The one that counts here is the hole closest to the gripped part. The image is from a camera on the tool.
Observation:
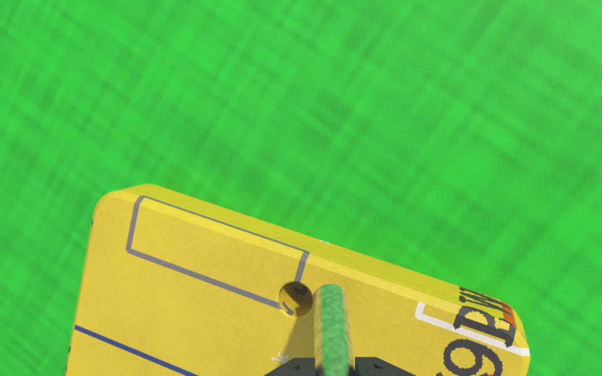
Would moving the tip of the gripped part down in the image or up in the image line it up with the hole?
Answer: down
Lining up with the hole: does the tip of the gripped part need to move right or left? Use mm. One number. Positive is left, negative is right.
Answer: 8.7
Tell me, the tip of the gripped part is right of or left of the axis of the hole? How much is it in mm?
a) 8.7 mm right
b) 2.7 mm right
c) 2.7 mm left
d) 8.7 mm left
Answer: a
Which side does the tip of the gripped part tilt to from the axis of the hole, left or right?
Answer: left
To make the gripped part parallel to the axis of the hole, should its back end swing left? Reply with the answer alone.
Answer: yes
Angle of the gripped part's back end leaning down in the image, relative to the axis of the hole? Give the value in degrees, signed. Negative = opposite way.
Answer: 20
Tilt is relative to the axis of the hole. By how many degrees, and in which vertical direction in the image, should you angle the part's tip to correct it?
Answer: 20° down
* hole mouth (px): (294, 300)
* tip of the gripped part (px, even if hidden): (329, 295)
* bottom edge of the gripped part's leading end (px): (329, 305)
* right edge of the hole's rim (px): (312, 301)
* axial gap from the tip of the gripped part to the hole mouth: 3.6 mm
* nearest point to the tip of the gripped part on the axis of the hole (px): (290, 305)
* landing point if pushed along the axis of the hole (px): (333, 289)
